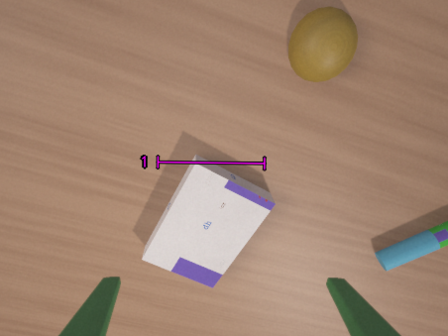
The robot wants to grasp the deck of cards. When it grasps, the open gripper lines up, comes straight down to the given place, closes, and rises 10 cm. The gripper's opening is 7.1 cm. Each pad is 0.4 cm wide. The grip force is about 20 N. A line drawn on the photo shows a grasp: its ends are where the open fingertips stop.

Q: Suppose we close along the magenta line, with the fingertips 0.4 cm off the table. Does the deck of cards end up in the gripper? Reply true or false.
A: false
